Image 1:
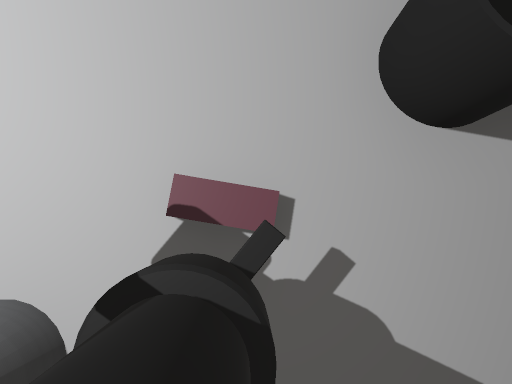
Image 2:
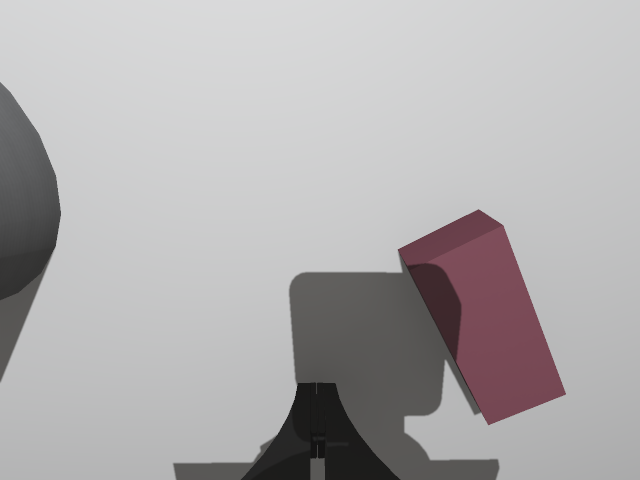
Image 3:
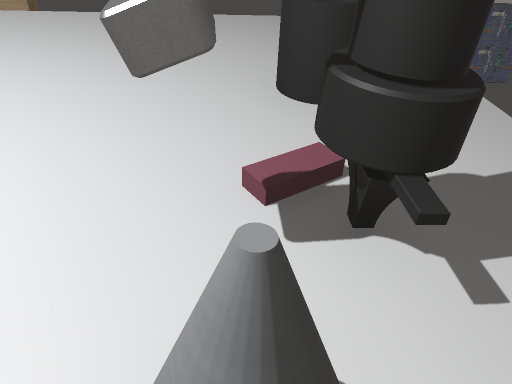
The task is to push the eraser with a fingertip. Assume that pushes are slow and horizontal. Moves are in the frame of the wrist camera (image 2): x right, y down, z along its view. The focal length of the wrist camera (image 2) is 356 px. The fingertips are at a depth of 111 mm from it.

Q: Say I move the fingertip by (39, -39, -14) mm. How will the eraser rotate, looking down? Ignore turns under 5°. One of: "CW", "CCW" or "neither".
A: CW

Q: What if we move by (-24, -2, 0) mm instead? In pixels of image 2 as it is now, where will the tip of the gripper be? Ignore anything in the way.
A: (241, 389)
